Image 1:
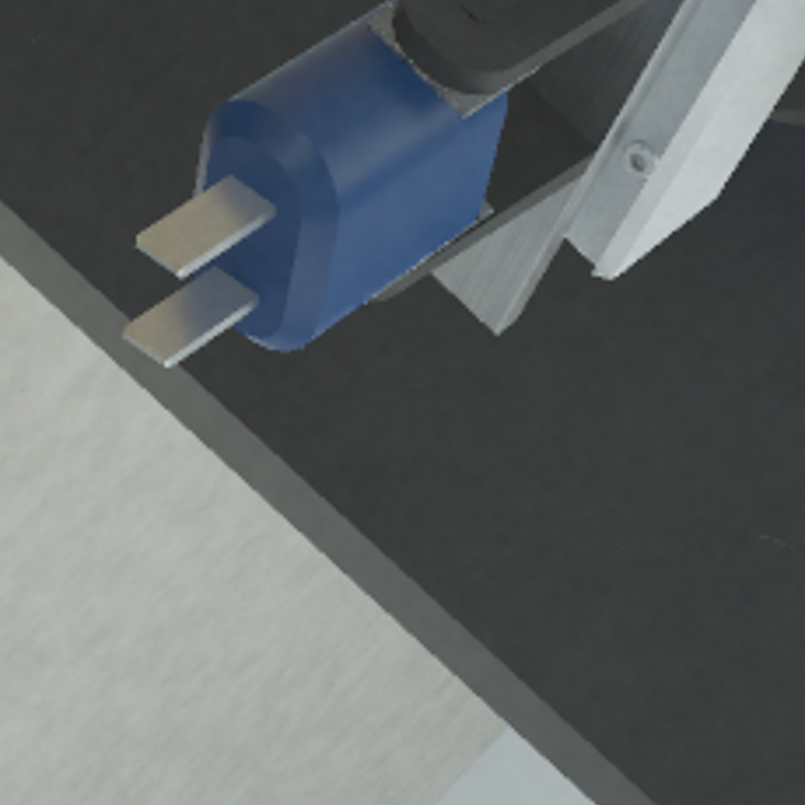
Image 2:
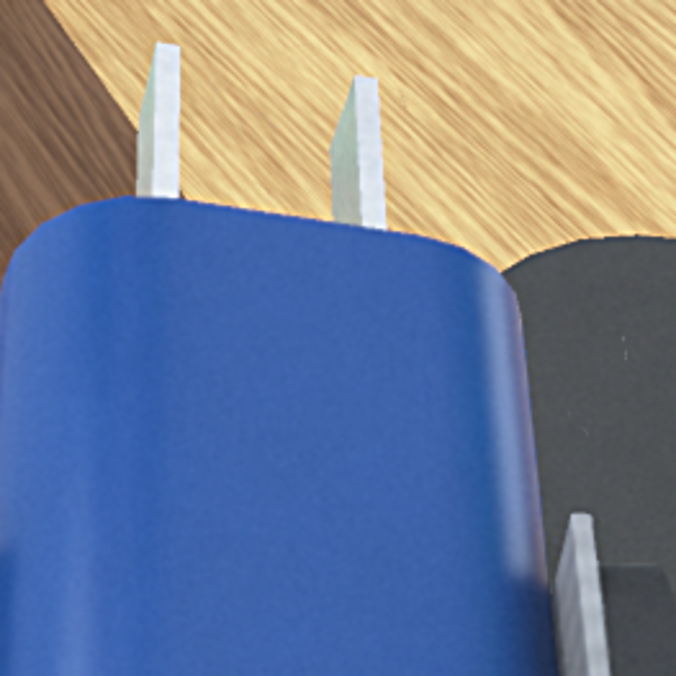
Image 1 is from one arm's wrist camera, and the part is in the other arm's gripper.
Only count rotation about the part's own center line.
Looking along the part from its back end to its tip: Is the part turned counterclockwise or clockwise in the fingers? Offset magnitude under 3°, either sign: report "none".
Clockwise
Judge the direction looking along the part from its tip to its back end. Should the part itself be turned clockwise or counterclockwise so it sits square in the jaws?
Clockwise
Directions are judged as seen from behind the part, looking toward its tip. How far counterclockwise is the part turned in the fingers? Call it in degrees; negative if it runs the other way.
-12
